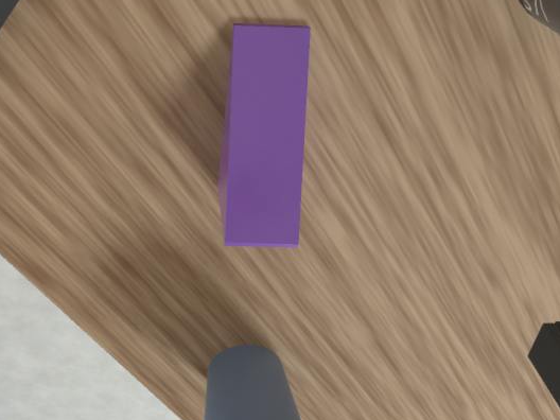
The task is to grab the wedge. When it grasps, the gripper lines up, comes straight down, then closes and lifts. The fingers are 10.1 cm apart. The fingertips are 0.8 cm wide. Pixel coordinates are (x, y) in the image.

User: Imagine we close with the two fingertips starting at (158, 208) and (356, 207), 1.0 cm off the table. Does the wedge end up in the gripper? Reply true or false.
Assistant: false
